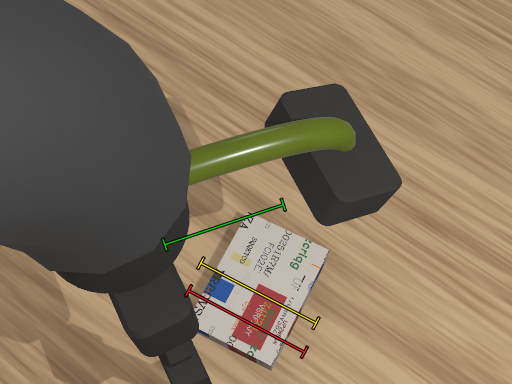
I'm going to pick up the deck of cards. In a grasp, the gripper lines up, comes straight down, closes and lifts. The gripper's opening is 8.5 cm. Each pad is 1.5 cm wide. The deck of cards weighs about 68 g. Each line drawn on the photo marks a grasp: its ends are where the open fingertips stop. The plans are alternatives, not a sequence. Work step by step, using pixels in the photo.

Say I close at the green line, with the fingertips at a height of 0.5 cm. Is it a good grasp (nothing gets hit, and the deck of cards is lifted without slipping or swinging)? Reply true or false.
Open fingertips: (164, 244) and (283, 204)
Way in: clear.
The fingers overlap it by 1.2 cm from their tips.
They only catch its edge, so the first finger pushes it aside.
Answer: false

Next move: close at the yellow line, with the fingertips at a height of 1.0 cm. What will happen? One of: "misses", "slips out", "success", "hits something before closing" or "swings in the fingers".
Open fingertips: (200, 263) and (315, 323)
Way in: clear.
The fingers overlap it by 0.7 cm from their tips.
Width at the pads: 5.9 cm
Once gripped, the pads press on it head-on.
Weight: about 68 g
Center of mass: (259, 289), 0.3 cm horizontally from the middle of where it's gripped
The pads can hold that.
Answer: success
